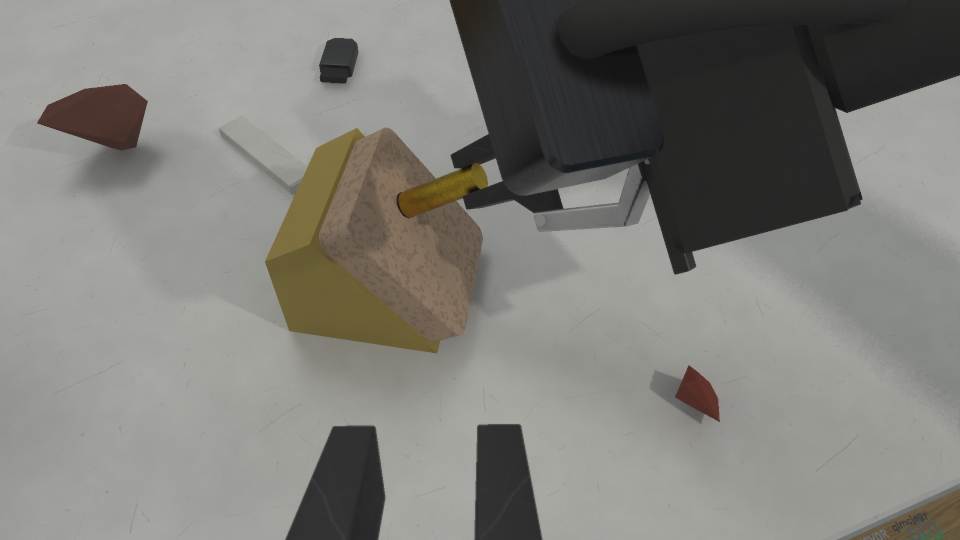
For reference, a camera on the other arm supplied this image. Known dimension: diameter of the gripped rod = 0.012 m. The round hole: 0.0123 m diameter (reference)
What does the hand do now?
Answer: It's lined up and straight, so guide it straight in.

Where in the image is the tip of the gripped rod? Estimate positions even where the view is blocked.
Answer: [407, 204]

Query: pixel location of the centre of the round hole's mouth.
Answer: [405, 205]

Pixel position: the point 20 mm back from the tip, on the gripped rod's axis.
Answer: [442, 190]

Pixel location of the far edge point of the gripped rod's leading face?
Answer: [414, 201]

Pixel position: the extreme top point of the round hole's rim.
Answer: [400, 192]

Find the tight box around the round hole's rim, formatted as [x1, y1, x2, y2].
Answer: [396, 192, 414, 218]

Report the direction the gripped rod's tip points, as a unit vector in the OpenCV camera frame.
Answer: [-0.82, 0.25, 0.52]

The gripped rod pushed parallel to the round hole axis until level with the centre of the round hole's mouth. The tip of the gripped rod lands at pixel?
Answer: [405, 205]

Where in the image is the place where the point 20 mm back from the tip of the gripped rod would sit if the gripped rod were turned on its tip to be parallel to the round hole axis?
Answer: [442, 190]

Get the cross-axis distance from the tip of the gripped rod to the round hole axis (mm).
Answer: 0.1
